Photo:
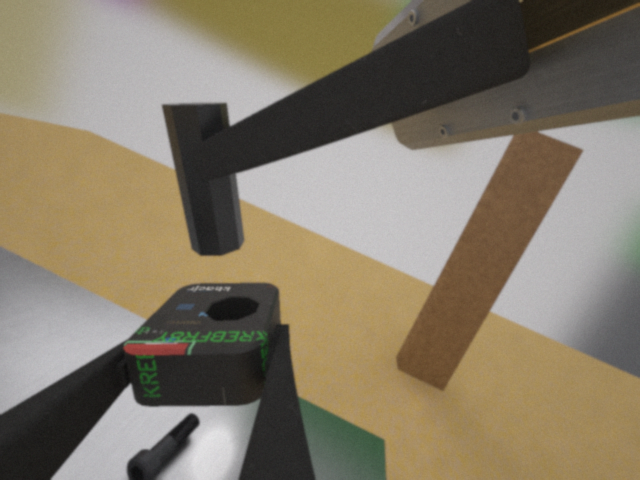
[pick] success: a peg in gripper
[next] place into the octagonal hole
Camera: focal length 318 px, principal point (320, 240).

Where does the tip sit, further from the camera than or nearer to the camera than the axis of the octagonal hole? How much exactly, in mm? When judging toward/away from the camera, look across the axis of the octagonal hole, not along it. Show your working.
Tip at (218, 244), octagonal hole at (233, 307)
Gap along the axis ≈ 23.8 mm
Pushed straight in, it lands at (225, 312)
Its miss has a component of 4.4 px nearer to the camera
Scale that way ≈ 1.35 px/mm
Offset = 4.4 / 1.35 = 3.3 mm
Final answer: Nearer, 3.3 mm
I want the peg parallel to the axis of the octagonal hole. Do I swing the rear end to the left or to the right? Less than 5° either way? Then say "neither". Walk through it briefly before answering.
Tip at (218, 244)
30 mm back along its center line: (202, 146)
If it were straight, that would be at (208, 145)
The difference has a component of 5.8 px to the left
At about 3.76 px/mm, that's 5.8 / 3.76 = 1.5 mm
Its rear end leans asin(1.5 / 30) = 3° that way, so its tip points to the right
Final answer: neither
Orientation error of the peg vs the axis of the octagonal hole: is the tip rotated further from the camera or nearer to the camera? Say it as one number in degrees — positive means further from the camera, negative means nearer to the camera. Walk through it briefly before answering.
If it were straight, the peg would be seen about 74° from end-on
It's seen about 65° from end-on
Its rear end leans 74 - 65 = 9° nearer to the camera, so its tip points further from the camera
Final answer: 9
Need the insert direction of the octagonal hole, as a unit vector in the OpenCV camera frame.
[0.01, 0.96, 0.27]
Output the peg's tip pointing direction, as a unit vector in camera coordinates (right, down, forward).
[0.01, 0.90, 0.43]
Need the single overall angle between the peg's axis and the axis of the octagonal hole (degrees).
9°
